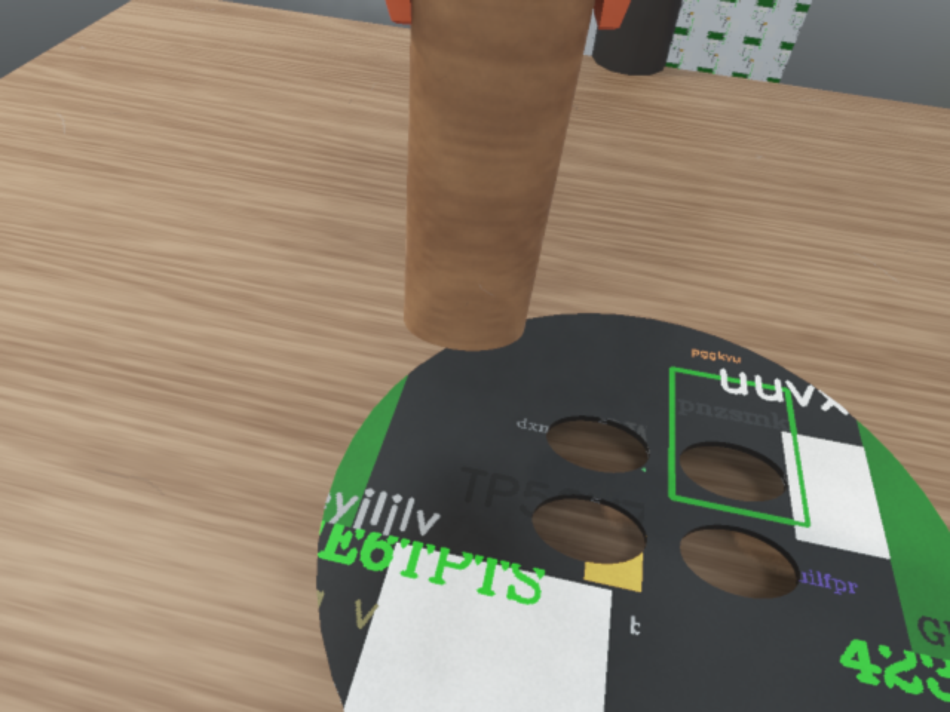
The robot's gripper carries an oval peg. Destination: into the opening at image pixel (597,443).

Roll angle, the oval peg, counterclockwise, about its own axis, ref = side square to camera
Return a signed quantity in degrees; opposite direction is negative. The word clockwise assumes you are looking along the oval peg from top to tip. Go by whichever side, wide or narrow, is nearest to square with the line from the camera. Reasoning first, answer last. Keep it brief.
Across its tip, its midline runs from (404, 317) to (523, 326)
Square to the camera, that would run from (405, 315) to (523, 329)
So it's rolled about 4° counterclockwise
So: 4
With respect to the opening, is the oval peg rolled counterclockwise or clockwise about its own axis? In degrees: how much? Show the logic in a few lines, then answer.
Across its tip, its midline runs from (404, 317) to (523, 326)
Matched to the opening, that would run from (406, 309) to (522, 335)
So it's rolled about 11° counterclockwise
So: Counterclockwise, 11°
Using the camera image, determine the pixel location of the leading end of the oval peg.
(464, 322)
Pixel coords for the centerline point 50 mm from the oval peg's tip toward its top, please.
(492, 89)
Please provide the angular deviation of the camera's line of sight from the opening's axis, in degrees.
38°
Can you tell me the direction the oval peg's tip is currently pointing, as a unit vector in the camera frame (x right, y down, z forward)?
[-0.10, 0.67, 0.73]
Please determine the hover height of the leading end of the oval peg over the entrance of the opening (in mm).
35.9 mm
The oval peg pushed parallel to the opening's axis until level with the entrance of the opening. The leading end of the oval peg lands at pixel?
(458, 425)
